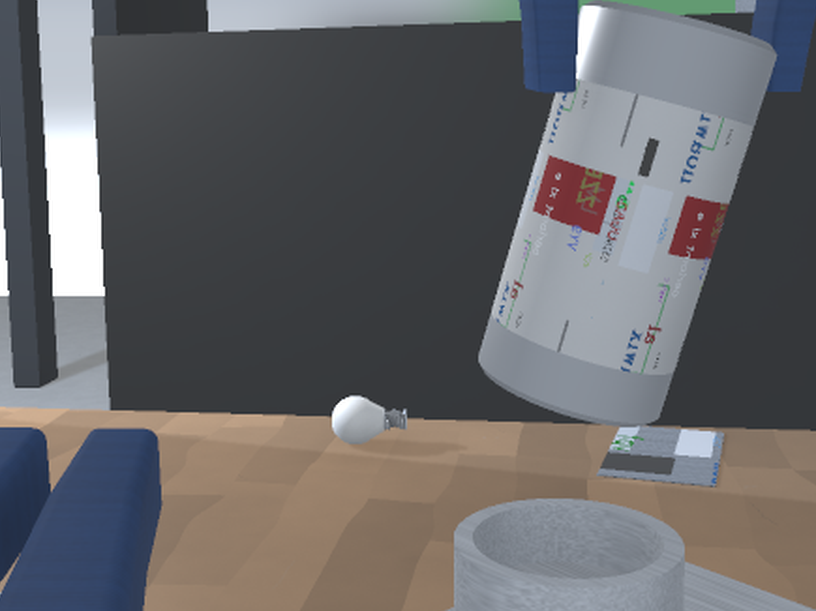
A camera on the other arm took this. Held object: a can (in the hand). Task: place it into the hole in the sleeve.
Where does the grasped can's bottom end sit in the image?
[565, 391]

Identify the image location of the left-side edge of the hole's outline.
[472, 534]

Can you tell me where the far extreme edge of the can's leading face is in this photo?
[565, 370]

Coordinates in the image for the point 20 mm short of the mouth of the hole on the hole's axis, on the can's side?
[566, 470]

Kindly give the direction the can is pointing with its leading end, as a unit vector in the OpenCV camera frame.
[-0.26, 0.95, 0.17]

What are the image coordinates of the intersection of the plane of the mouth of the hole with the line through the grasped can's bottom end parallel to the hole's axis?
[565, 537]

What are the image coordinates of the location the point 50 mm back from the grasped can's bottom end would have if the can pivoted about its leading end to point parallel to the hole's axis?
[565, 215]

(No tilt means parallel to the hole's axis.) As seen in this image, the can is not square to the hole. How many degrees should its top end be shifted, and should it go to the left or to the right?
17 degrees, to the left

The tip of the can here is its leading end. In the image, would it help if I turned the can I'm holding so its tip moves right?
Yes

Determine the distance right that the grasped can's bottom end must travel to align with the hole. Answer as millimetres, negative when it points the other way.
+0.3

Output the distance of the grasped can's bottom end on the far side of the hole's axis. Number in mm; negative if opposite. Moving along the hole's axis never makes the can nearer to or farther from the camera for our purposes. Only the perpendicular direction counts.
+1.1
